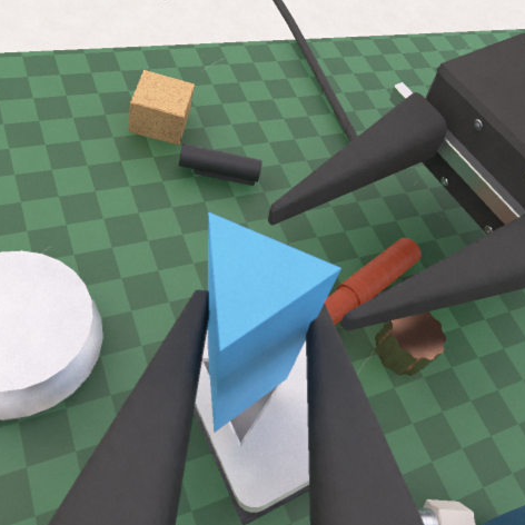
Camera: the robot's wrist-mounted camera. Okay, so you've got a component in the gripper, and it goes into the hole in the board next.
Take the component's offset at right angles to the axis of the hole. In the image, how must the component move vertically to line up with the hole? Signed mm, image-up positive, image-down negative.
+1.4 mm

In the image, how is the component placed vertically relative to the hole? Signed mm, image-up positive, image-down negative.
-1.4 mm

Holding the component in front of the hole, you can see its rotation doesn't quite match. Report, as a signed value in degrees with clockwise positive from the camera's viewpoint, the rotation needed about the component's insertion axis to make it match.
-20 degrees

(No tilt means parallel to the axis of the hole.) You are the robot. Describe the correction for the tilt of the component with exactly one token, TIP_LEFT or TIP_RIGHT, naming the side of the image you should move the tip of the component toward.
TIP_RIGHT

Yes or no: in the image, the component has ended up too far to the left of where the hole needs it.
Yes
